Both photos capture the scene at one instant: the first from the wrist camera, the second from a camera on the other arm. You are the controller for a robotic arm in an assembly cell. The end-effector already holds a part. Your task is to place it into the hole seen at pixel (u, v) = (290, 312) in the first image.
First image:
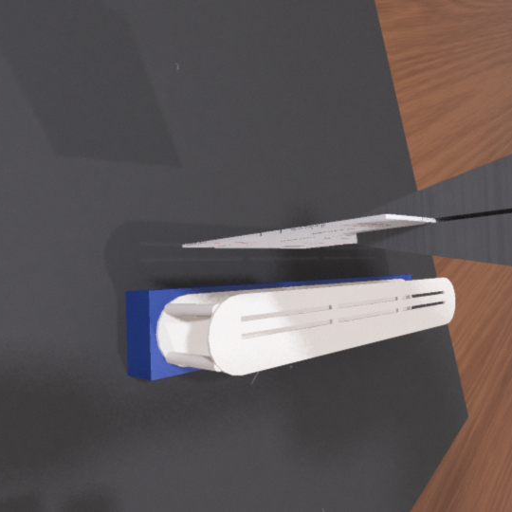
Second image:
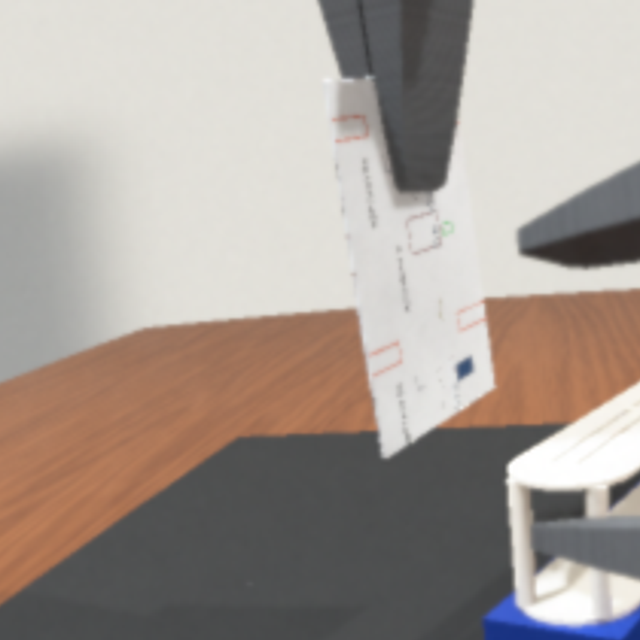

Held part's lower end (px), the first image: [249, 246]
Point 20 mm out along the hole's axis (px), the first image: [326, 313]
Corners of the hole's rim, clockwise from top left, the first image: [241, 316], [331, 304], [331, 309], [241, 322]
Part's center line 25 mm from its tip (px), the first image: [293, 241]
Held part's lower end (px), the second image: [443, 420]
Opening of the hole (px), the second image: [593, 433]
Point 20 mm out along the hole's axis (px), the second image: [589, 360]
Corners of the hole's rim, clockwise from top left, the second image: [546, 462], [625, 409], [632, 410], [554, 462]
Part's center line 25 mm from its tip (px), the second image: [429, 324]
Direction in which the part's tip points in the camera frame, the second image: [0.13, 0.94, 0.32]
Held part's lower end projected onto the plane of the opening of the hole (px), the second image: [447, 458]
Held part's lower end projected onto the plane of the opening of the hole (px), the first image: [232, 248]
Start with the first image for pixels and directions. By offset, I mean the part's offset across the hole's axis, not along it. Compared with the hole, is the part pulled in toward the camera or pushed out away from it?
Pulled in
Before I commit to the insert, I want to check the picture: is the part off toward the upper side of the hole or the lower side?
It's off toward the upper side in the picture.
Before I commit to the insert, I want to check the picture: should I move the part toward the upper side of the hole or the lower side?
Move it toward the lower side in the picture.
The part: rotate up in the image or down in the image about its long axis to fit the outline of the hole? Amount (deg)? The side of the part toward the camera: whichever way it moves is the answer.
0 degrees
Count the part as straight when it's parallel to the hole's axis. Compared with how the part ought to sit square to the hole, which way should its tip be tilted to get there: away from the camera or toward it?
Toward it
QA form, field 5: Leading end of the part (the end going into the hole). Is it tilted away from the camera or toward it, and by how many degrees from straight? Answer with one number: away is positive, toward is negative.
5°
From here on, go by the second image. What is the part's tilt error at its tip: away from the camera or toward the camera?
The tip is off by 5° away from the camera.
